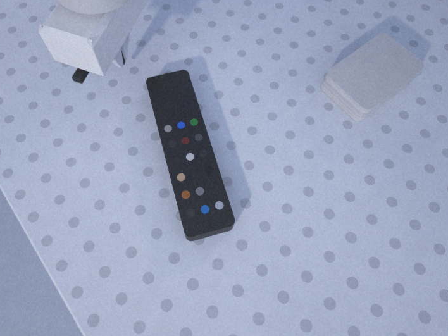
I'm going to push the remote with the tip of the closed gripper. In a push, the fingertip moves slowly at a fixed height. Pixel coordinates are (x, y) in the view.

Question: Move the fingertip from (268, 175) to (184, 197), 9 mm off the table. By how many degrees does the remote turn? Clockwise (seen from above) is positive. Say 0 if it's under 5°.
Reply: 24
